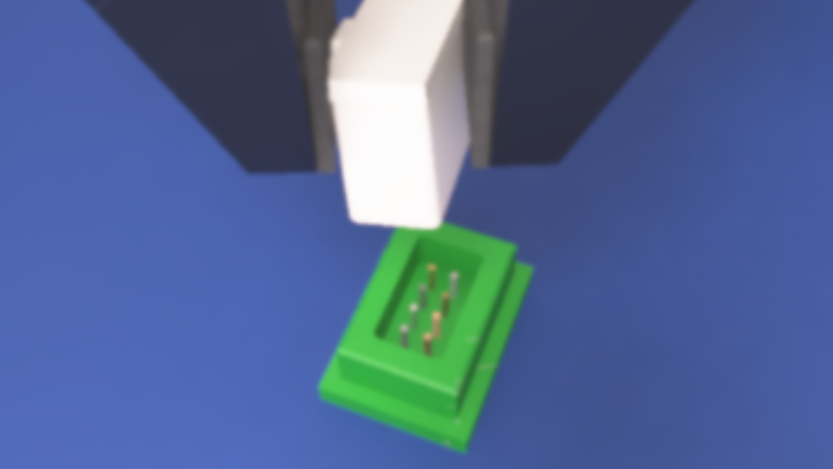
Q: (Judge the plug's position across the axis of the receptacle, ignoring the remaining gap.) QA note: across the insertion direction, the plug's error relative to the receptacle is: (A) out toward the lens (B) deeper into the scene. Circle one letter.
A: A
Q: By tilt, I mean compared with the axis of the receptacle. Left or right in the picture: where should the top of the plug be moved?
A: Right
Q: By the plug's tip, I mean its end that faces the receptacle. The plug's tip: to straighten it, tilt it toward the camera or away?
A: Away, by 16°.
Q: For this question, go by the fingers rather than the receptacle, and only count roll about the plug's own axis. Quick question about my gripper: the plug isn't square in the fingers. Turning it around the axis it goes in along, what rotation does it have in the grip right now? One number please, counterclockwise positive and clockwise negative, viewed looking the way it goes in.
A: -16°
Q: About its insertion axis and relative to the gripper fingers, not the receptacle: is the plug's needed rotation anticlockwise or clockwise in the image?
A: anticlockwise
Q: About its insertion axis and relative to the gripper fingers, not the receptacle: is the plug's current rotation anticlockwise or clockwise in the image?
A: clockwise
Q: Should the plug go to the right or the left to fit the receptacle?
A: It should go to the right.
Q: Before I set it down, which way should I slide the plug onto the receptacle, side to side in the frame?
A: Right
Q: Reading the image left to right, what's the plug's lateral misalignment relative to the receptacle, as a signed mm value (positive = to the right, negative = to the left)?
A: -1.5 mm
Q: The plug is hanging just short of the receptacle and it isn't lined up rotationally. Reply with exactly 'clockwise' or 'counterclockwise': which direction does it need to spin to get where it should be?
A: clockwise
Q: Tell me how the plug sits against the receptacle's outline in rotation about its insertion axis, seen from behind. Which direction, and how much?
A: Counterclockwise, 8 degrees
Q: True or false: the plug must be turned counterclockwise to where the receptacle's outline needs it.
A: False
